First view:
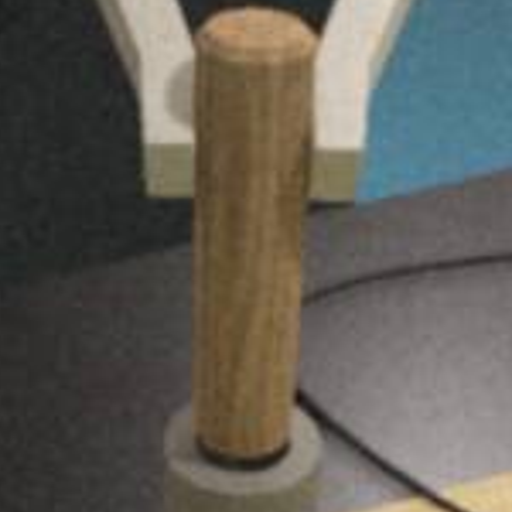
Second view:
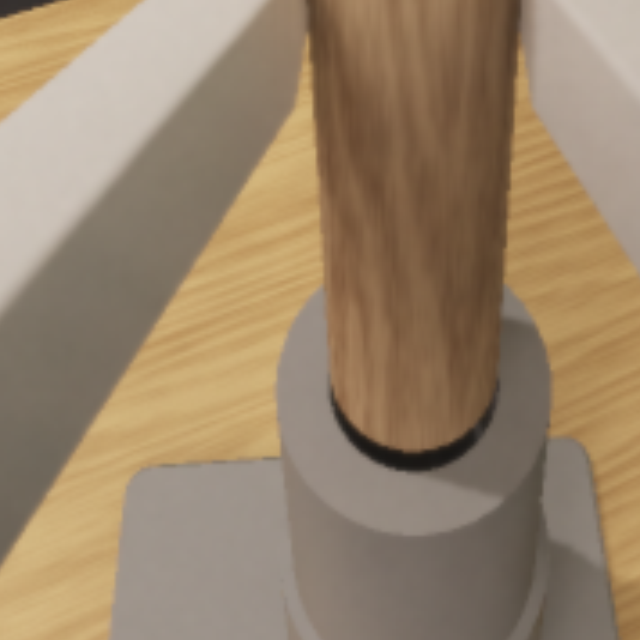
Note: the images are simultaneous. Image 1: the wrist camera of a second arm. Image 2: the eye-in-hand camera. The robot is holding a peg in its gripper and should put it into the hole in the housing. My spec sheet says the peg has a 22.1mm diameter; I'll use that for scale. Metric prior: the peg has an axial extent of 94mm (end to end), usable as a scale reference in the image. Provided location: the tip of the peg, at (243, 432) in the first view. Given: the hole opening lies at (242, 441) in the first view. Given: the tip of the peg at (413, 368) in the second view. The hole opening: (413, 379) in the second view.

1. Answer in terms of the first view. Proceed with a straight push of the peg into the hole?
Yes. It's lined up and straight, so guide it straight in.
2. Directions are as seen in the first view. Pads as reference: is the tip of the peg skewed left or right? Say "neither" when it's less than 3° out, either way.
neither
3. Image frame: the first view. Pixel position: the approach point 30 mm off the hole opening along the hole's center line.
(246, 334)
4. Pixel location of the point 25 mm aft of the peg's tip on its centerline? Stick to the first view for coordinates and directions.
(246, 343)
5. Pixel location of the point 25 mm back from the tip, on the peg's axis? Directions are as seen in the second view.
(413, 257)
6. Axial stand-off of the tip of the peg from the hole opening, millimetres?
2.7 mm
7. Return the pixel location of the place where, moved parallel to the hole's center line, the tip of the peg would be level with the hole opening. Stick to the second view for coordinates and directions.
(413, 379)
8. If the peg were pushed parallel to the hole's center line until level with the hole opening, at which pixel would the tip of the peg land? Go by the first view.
(242, 441)
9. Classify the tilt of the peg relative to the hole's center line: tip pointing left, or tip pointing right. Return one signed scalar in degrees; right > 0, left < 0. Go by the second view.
0
